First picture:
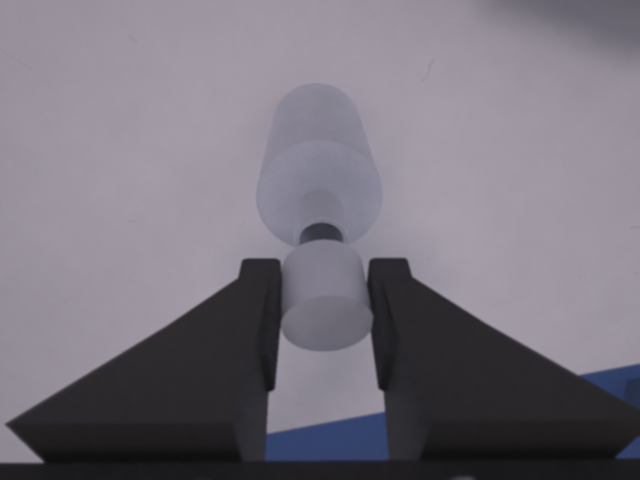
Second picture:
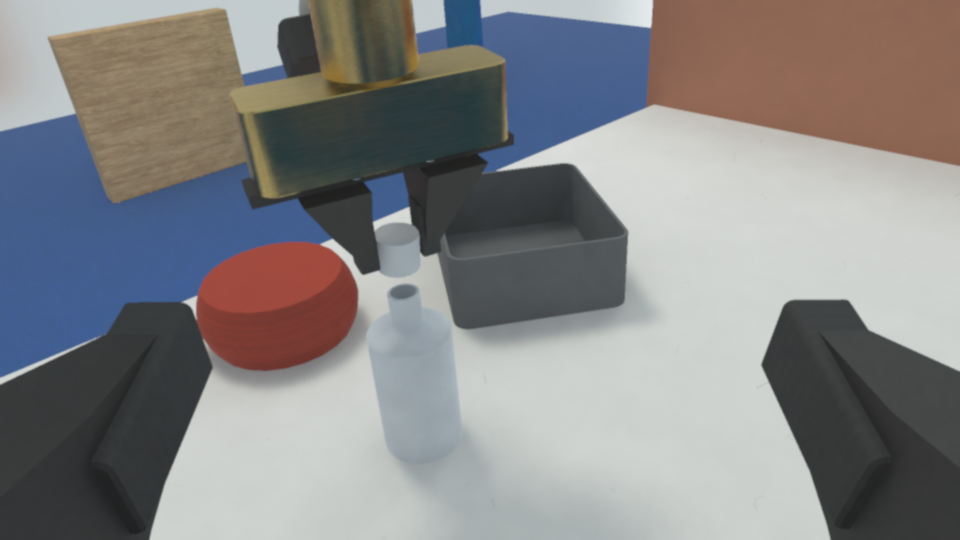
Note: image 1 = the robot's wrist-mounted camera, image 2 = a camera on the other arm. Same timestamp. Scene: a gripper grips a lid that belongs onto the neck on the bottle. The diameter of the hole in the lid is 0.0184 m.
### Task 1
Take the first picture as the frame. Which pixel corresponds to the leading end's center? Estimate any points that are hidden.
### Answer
(322, 269)
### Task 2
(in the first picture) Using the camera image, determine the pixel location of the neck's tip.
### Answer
(321, 241)
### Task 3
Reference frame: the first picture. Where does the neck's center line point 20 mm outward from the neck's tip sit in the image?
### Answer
(323, 286)
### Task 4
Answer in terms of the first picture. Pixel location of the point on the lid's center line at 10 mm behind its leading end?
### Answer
(324, 297)
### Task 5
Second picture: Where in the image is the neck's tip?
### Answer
(403, 291)
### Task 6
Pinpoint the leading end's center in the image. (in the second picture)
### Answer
(398, 265)
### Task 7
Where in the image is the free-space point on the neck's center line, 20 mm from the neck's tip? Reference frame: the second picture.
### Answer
(398, 257)
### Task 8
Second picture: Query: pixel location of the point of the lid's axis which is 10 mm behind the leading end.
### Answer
(397, 248)
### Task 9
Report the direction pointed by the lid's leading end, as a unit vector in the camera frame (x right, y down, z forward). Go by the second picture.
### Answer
[-0.01, 0.82, 0.57]
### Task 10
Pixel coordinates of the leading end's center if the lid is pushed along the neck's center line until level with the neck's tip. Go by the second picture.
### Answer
(402, 290)
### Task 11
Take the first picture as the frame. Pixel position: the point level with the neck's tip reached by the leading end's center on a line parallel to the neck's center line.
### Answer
(321, 237)
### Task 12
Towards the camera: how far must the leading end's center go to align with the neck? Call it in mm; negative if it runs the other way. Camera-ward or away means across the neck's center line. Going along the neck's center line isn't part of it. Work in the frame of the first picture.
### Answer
-1.3
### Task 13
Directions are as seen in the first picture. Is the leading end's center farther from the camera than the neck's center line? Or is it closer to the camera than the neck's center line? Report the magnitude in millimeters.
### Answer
1.3 mm closer
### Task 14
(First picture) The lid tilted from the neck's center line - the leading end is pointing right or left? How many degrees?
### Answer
2° left
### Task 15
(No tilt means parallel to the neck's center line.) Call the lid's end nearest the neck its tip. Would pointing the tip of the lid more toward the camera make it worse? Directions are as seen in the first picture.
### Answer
Yes
